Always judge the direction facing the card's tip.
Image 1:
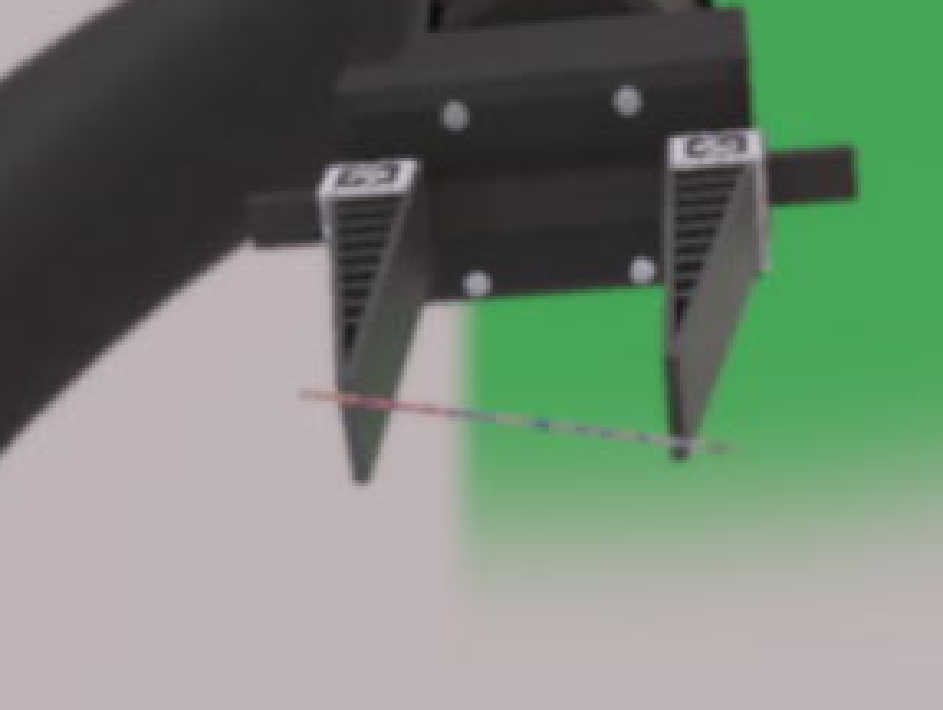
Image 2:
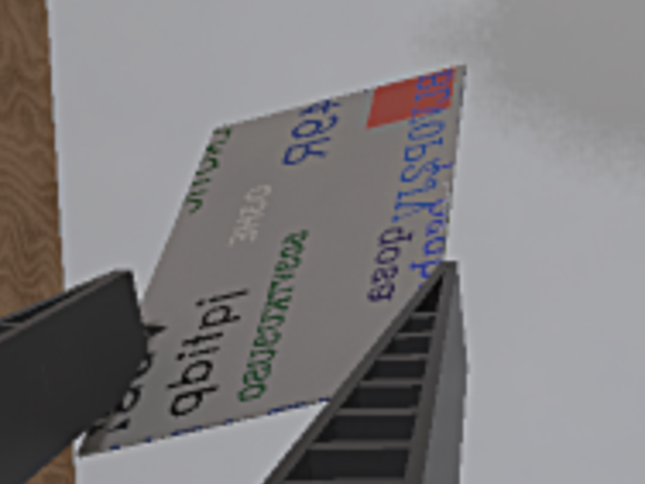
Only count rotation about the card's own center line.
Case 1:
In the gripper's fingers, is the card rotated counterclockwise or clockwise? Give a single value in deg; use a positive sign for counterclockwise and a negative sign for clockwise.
-12

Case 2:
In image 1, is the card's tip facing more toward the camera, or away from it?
Toward
